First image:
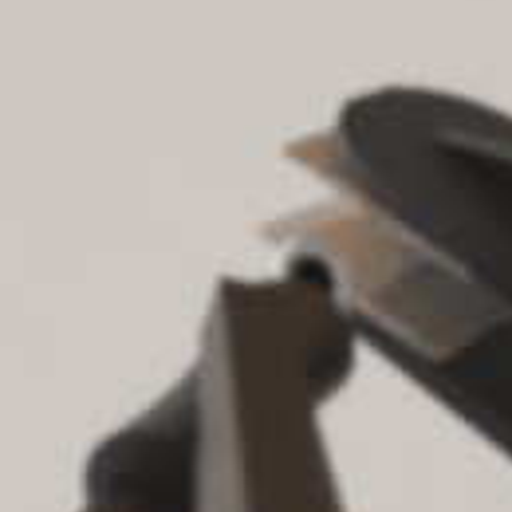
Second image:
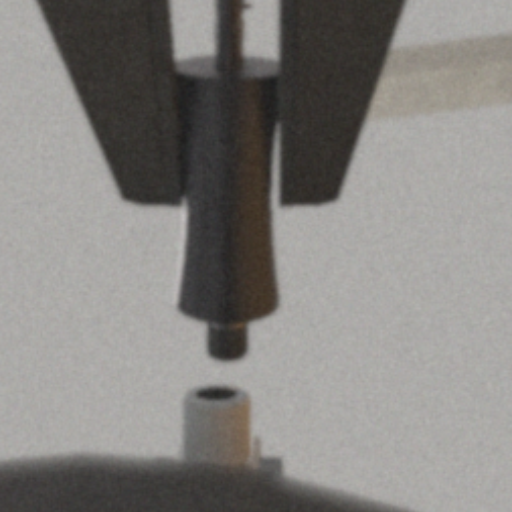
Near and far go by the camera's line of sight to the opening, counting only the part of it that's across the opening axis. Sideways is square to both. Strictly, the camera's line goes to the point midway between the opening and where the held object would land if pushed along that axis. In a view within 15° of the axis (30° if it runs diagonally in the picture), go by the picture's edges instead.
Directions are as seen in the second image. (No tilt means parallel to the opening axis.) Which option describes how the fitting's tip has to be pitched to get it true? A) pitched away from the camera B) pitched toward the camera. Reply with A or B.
B

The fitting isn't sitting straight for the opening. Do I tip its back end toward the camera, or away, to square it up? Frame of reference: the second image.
Away

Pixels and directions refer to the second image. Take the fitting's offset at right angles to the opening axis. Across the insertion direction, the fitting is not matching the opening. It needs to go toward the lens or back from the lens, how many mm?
Back from the lens, 3.6 mm.

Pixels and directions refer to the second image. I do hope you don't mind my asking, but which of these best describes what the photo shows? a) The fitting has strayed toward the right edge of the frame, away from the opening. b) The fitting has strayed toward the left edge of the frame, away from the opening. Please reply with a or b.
a
